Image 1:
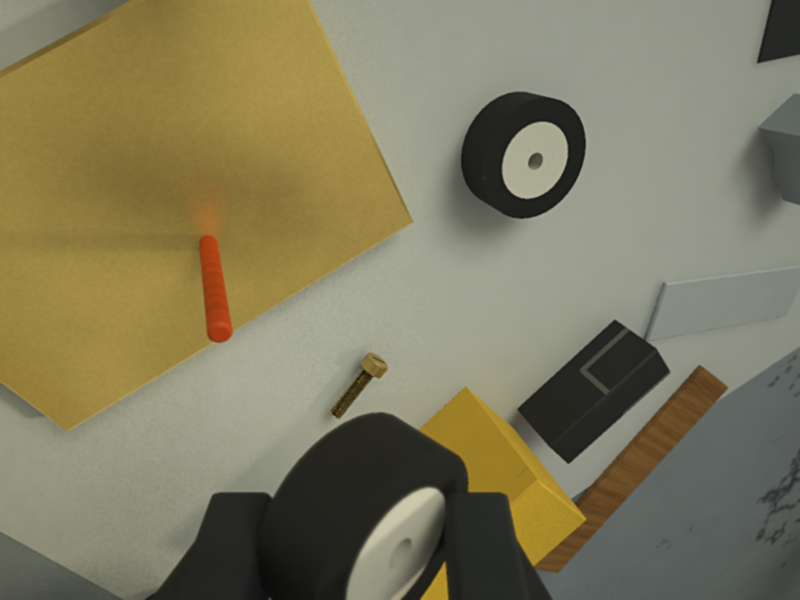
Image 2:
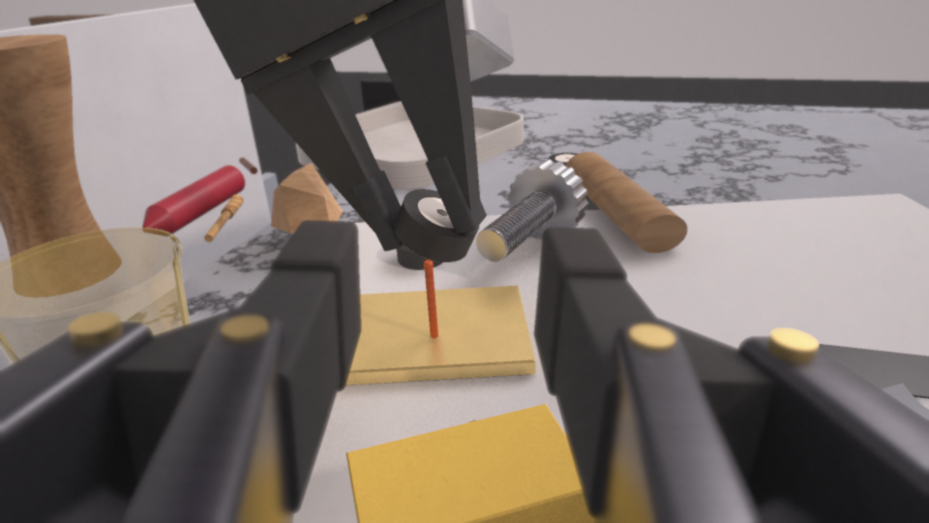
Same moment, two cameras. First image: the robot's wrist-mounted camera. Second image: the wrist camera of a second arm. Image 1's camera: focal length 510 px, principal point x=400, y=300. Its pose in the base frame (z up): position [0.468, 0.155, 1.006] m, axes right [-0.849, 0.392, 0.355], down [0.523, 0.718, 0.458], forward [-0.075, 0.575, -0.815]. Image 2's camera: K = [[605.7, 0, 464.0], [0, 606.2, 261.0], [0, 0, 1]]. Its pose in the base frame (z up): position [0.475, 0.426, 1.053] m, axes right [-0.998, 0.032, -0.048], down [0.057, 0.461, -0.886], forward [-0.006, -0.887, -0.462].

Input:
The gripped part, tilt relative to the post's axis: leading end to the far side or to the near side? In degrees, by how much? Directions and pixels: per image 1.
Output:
1° to the far side
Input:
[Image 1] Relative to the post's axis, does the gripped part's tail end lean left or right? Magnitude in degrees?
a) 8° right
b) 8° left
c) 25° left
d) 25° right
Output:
d
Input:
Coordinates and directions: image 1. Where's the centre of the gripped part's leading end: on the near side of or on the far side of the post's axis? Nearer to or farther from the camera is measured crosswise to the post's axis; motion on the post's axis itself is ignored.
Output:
far side
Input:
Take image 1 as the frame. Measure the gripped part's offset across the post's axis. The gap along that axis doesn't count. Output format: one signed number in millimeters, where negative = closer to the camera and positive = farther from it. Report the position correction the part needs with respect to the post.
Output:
-20.3
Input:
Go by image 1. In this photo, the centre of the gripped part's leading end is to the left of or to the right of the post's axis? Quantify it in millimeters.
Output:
11.2 mm right
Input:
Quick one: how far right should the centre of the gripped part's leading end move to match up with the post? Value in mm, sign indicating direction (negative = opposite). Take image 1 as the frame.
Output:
-11.2
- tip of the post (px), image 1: x=220, y=334
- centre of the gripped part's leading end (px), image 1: x=341, y=502
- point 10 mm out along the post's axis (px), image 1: x=225, y=370
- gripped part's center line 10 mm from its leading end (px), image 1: x=388, y=543
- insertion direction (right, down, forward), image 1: [-0.35, -0.46, 0.81]
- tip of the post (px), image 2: x=428, y=261
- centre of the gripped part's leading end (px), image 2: x=431, y=238
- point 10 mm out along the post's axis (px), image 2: x=426, y=240
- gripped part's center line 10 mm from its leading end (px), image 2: x=440, y=217
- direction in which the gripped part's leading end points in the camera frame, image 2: [-0.37, 0.76, 0.54]
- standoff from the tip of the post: 21.7 mm
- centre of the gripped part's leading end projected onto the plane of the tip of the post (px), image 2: x=435, y=287
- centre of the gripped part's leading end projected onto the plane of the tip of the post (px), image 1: x=310, y=409
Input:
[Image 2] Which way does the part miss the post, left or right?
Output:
right
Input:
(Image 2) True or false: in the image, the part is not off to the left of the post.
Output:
True
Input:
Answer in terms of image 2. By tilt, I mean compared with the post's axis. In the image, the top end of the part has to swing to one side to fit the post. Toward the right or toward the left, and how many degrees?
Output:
Toward the left, 23°
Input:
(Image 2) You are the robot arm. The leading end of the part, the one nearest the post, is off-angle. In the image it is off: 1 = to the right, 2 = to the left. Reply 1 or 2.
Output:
2
